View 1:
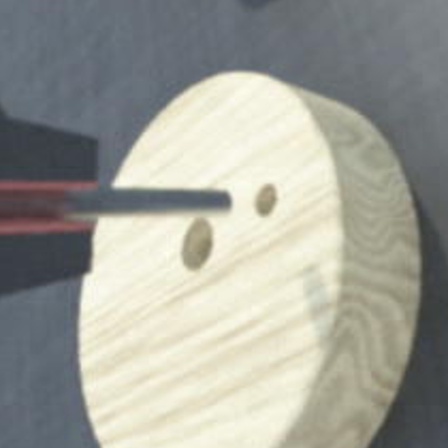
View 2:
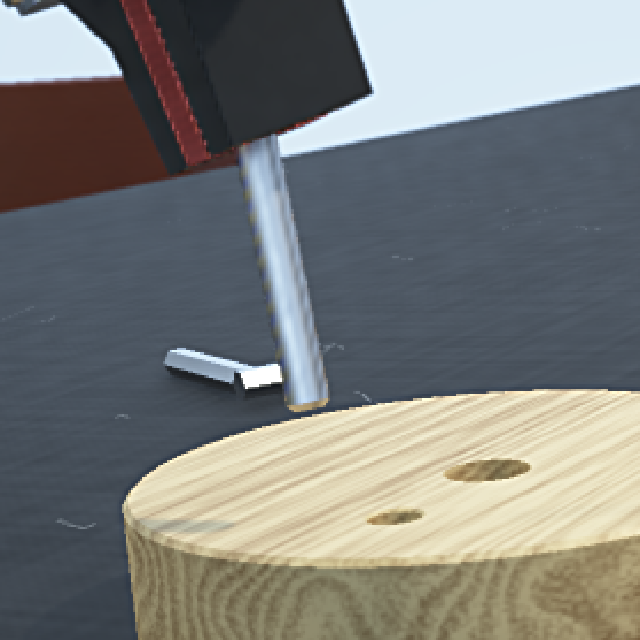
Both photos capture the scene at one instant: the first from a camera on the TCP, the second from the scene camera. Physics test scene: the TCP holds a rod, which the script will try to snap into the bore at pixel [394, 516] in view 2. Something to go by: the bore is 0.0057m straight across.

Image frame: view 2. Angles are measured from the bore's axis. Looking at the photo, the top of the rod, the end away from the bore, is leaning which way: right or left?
left

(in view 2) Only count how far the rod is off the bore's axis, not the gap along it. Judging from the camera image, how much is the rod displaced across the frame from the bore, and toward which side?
7.4 mm toward the left

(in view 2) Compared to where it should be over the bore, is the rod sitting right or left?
left

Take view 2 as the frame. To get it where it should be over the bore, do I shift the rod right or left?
right

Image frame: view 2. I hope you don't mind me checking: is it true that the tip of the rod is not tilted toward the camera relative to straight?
No

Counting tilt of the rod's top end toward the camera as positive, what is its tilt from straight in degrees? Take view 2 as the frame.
-10°

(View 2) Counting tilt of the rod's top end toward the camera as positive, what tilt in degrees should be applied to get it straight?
10°
